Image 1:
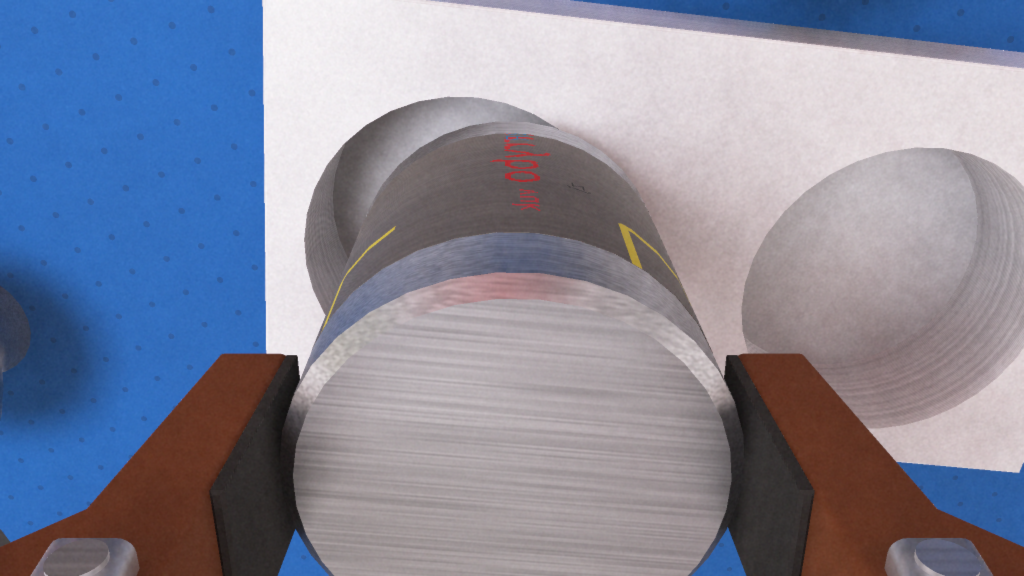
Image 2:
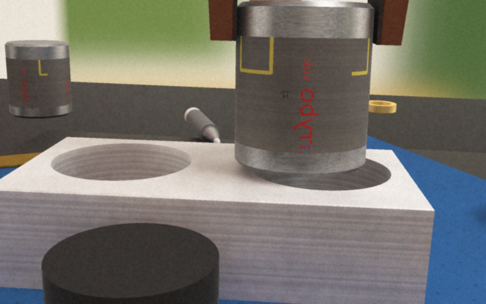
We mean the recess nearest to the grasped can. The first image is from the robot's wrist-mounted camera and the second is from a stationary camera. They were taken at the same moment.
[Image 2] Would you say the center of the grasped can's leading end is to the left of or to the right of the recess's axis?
Left

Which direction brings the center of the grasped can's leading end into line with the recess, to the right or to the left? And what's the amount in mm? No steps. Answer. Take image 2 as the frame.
8 mm right

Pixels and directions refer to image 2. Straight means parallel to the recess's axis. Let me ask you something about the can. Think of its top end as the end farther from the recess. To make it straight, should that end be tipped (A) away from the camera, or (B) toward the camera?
B

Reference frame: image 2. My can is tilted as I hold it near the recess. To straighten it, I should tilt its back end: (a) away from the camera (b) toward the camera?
b

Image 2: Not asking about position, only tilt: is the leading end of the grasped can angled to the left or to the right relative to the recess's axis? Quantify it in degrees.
1° right

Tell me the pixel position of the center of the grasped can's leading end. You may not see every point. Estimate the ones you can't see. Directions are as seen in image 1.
[508, 262]

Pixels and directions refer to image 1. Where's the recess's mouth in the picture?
[462, 255]

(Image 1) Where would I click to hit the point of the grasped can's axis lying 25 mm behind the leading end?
[509, 328]

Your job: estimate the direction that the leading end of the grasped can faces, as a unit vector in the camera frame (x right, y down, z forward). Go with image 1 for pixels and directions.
[-0.01, -0.44, 0.90]

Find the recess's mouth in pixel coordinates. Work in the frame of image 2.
[319, 168]

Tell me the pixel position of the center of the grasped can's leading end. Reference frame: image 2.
[299, 162]

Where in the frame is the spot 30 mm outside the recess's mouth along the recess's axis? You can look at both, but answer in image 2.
[323, 96]

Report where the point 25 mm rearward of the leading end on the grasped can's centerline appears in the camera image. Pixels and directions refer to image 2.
[301, 101]

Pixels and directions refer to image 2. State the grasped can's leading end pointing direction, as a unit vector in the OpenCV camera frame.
[-0.02, 0.98, 0.21]

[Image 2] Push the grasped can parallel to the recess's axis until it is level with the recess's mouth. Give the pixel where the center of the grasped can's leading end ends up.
[298, 167]

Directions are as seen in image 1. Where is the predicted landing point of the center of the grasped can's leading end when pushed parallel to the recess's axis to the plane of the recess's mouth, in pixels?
[508, 258]

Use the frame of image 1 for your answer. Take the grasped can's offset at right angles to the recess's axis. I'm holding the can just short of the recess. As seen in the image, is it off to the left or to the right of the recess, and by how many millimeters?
To the right, 8 mm

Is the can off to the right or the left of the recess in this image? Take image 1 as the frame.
The right

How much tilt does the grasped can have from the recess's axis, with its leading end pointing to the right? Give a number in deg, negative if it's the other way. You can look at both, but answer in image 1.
-1

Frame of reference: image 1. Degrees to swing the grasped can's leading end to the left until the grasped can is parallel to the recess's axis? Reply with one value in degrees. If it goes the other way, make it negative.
-1
